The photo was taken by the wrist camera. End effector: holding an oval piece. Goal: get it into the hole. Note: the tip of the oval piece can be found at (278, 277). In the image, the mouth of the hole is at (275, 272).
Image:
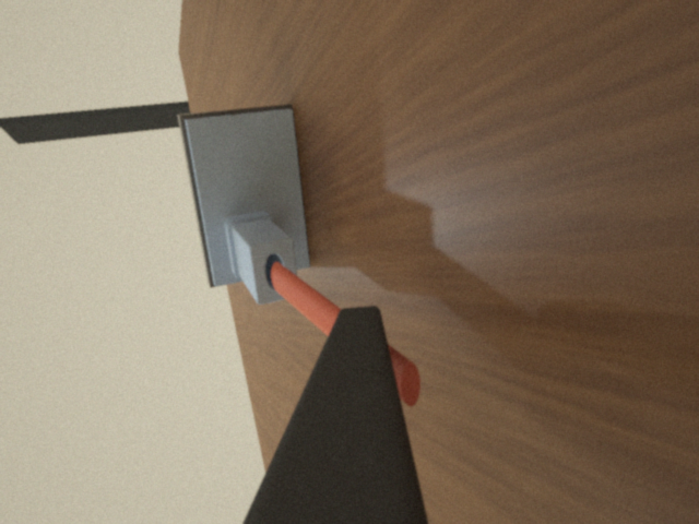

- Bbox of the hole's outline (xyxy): [265, 254, 284, 289]
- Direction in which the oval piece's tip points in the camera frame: [-0.49, -0.28, 0.83]
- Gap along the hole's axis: 8.8 mm
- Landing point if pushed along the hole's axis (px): (273, 271)
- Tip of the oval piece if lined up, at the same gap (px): (280, 278)
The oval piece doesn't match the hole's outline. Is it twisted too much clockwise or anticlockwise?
anticlockwise
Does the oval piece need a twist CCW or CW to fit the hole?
It needs a 3° twist CW.
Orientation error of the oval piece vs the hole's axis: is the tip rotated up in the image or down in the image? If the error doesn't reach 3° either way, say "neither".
neither
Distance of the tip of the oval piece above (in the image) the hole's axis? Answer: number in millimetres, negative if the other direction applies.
0.2
